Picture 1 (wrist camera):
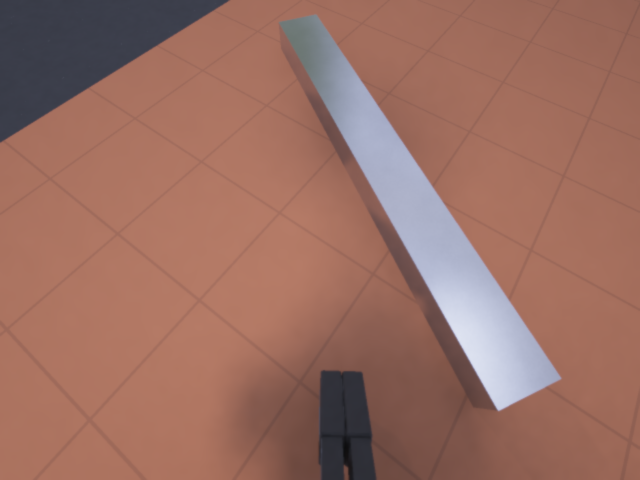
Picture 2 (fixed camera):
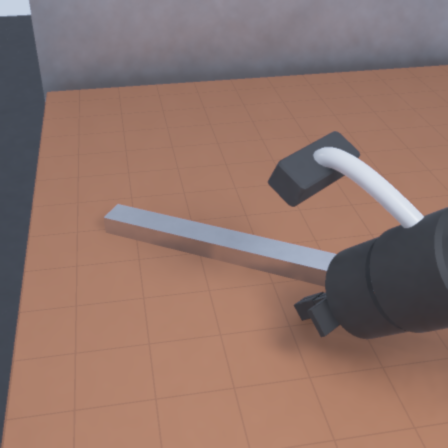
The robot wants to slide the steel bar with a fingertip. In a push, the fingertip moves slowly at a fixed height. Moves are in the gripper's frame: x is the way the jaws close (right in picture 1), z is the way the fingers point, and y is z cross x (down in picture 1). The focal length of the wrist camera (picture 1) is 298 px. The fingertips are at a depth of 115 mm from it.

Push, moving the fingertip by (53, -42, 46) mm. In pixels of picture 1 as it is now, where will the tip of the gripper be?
(452, 244)

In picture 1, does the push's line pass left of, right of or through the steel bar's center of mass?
Right of it

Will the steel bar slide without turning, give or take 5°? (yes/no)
no

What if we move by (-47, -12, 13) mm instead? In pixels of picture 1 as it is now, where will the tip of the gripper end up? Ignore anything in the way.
(226, 333)

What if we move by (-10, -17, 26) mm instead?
(317, 306)

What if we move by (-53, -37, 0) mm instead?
(189, 297)
